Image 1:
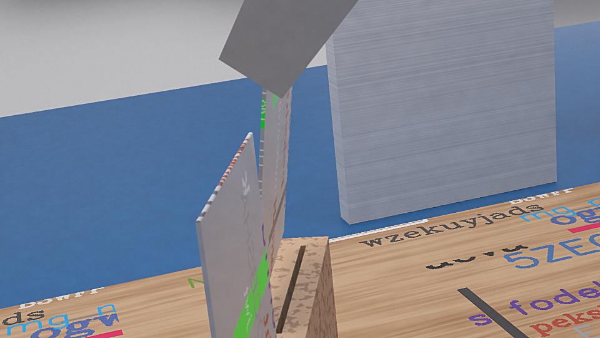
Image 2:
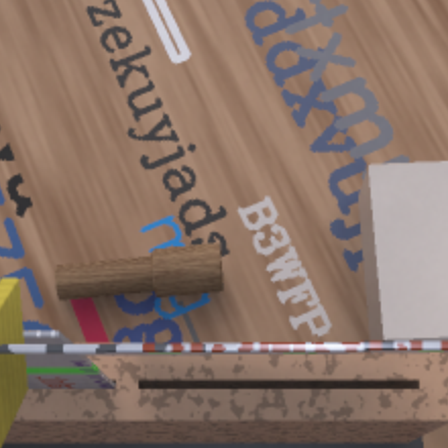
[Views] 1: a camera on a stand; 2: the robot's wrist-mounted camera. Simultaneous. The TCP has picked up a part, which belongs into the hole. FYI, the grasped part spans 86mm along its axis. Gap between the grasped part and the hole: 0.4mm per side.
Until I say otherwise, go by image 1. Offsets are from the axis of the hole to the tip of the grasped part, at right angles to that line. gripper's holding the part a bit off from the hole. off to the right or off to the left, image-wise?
to the left
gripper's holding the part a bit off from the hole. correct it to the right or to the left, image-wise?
to the right
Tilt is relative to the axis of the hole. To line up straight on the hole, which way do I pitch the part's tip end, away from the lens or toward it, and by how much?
Toward the lens, 6°
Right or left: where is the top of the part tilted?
right
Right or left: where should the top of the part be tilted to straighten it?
left
